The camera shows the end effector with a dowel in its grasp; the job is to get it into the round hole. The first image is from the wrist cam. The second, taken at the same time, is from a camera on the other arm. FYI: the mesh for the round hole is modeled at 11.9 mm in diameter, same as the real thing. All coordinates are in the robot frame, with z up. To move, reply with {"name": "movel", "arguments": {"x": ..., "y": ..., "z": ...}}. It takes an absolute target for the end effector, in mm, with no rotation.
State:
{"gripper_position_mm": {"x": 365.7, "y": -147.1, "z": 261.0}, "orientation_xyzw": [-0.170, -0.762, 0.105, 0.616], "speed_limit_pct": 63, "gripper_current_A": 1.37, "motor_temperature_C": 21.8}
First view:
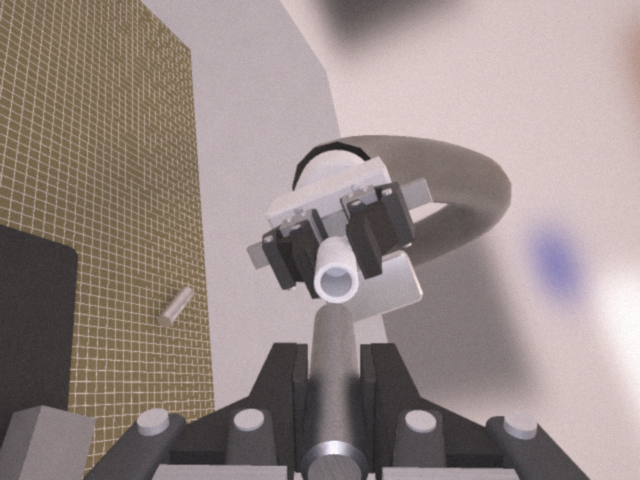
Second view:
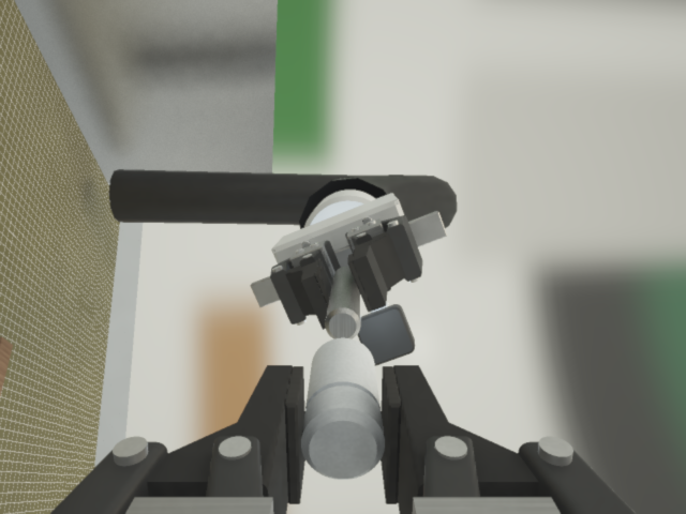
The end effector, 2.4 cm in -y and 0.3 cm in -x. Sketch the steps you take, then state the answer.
Now at {"x": 365.7, "y": -147.1, "z": 261.0}
Move by {"x": -3.0, "y": -24.0, "z": 0.0}
x: 365.7 - 3.0 = 362.7
y: -147.1 - 24.0 = -171.1
z: 261.0 + 0.0 = 261.0
Answer: {"name": "movel", "arguments": {"x": 362.7, "y": -171.1, "z": 261.0}}
